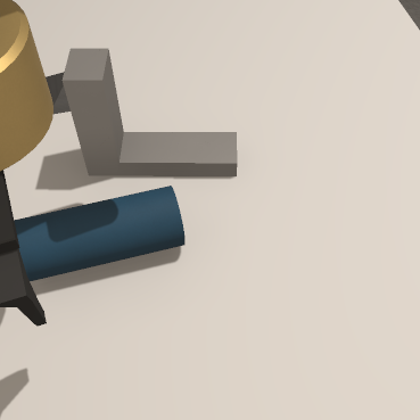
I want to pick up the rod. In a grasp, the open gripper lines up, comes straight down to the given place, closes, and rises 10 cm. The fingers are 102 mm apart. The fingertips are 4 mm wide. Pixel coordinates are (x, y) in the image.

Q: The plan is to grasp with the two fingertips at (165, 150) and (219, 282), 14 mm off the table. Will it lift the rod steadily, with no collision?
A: No.
